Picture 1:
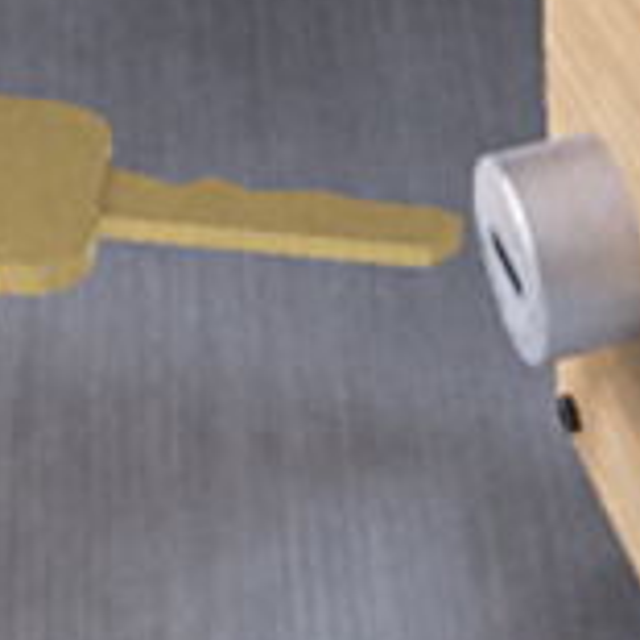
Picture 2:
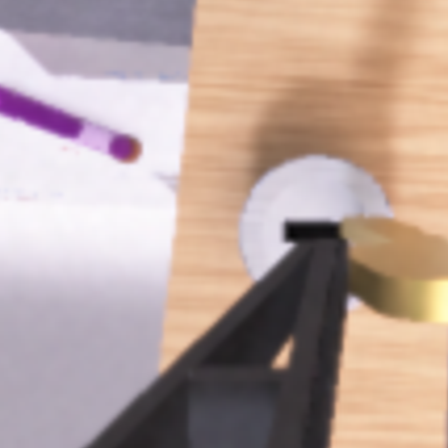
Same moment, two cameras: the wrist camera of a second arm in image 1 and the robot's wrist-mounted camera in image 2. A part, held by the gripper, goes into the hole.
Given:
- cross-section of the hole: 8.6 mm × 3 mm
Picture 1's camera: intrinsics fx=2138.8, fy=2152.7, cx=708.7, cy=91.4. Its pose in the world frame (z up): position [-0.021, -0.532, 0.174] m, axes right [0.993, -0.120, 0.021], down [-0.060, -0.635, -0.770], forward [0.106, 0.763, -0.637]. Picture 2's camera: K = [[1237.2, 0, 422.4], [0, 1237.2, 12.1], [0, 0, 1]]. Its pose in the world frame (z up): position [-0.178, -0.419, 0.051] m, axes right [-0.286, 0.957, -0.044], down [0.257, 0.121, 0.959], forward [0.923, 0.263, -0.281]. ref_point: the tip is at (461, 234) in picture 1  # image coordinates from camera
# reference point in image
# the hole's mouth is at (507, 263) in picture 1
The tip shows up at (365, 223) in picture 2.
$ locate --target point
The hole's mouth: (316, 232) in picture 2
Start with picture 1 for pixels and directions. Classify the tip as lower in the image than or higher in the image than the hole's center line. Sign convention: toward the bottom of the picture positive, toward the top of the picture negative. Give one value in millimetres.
-3.8

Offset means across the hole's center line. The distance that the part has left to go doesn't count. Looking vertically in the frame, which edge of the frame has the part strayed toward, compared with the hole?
The top edge

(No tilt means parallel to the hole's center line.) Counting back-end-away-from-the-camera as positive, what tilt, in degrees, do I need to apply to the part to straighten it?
-4 degrees

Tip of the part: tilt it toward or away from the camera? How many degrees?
Away, 4°

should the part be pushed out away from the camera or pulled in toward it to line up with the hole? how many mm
pulled in toward the camera, 5.3 mm

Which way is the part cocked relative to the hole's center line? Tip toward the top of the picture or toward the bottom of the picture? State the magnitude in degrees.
Down, 20 deg

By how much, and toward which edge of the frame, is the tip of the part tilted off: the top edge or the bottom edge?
20° toward the bottom edge

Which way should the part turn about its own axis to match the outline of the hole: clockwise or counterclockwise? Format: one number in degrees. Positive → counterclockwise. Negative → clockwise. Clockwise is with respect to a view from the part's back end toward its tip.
-3

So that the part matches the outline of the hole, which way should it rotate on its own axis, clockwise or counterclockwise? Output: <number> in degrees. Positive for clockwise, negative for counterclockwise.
3
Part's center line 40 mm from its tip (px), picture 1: (25, 192)
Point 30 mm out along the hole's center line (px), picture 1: (187, 351)
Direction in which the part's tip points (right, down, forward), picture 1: [0.97, 0.11, 0.22]
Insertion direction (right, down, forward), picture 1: [0.92, -0.23, 0.31]
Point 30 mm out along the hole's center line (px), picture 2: (295, 200)
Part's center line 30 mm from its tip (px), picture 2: (436, 255)
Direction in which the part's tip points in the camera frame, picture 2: [-0.29, 0.05, 0.96]
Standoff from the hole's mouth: 2.5 mm
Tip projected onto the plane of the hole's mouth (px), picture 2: (366, 226)
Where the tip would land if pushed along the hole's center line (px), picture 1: (486, 227)
